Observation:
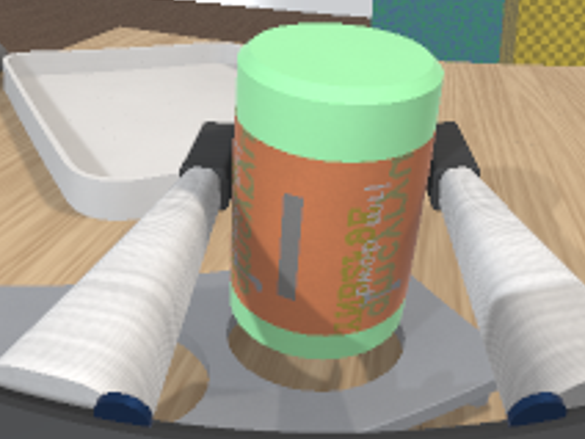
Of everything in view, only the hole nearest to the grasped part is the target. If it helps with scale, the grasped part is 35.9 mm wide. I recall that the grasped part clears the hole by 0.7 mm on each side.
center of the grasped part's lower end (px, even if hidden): (316, 306)
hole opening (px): (316, 333)
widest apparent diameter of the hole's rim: 179 px
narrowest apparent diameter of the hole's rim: 105 px
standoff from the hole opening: 6 mm
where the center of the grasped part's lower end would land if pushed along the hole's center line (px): (314, 325)
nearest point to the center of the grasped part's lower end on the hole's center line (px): (317, 313)
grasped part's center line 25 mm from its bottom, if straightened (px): (322, 209)
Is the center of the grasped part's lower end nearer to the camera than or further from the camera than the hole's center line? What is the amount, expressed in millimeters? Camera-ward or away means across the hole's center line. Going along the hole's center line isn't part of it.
3 mm further
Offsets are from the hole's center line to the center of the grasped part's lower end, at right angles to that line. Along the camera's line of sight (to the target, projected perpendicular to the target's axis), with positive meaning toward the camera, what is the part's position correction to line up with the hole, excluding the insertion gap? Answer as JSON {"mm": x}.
{"mm": 3}
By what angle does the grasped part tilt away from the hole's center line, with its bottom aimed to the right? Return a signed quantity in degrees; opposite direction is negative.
-1
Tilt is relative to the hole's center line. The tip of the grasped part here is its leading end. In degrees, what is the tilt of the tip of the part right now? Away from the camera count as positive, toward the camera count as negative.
+6°
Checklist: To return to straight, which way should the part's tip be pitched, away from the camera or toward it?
The tip should be pitched 6° toward the camera.
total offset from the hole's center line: 3 mm
